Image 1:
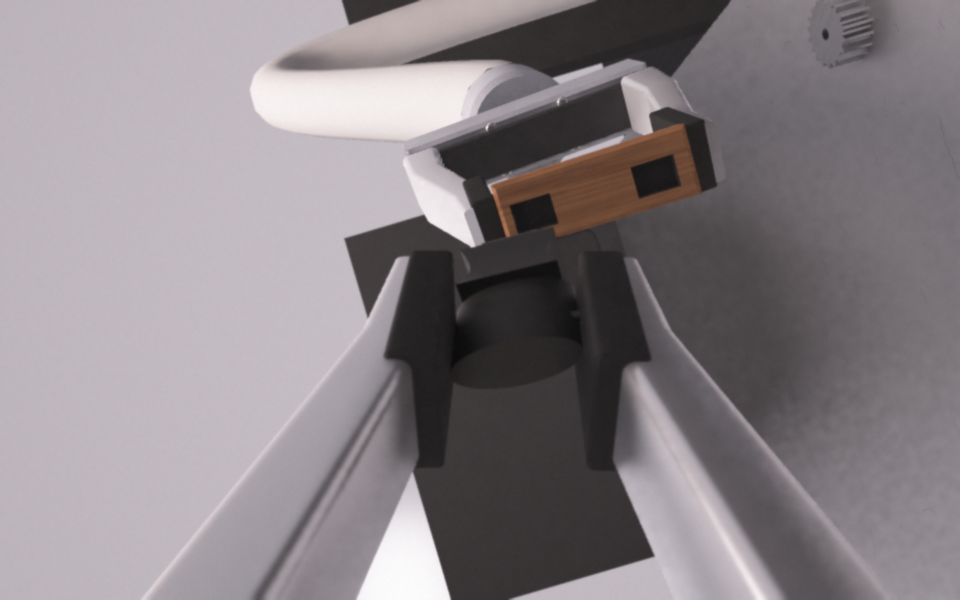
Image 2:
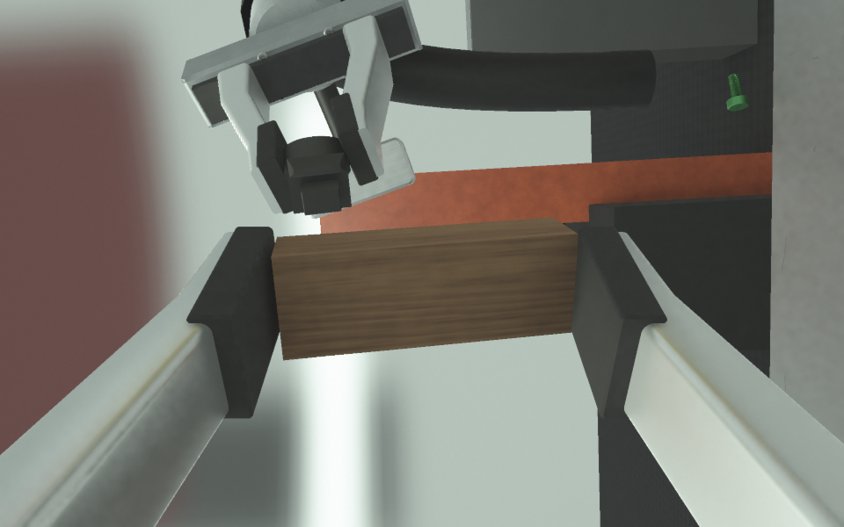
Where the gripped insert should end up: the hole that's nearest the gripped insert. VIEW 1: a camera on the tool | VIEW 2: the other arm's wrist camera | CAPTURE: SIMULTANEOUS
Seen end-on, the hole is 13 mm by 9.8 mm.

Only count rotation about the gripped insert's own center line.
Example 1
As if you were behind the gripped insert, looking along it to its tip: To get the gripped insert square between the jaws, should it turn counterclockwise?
No
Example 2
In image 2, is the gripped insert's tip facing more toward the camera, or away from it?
Toward
